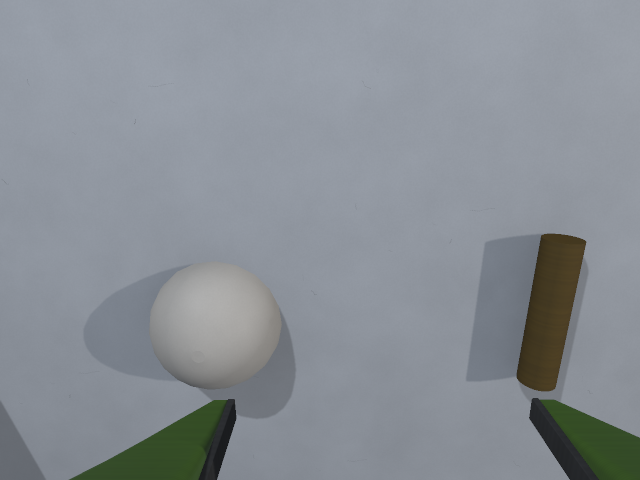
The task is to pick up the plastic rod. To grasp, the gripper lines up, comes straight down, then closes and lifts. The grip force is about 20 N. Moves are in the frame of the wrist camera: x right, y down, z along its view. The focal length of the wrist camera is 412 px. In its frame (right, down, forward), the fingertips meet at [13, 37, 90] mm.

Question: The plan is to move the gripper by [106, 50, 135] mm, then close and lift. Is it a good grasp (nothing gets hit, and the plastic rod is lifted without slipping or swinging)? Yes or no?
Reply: No
